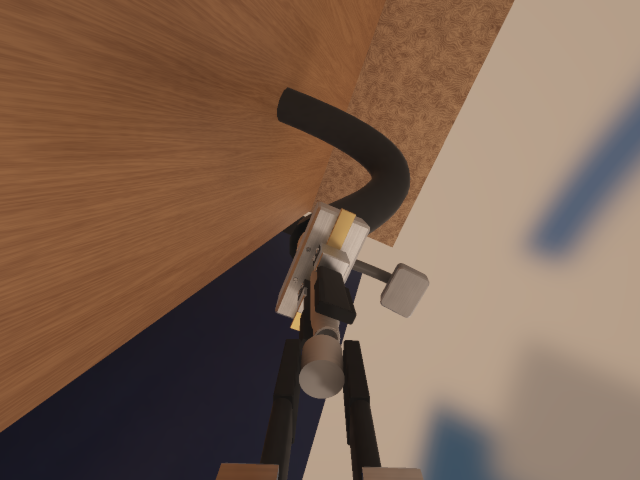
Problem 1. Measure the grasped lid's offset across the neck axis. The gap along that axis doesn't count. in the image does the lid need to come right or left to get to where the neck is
right

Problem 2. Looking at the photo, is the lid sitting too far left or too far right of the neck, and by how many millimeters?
Too far left, 3.3 mm

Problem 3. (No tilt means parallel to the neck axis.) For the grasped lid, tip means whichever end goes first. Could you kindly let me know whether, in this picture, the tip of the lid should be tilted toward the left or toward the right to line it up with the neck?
The tip should be tilted toward the left.
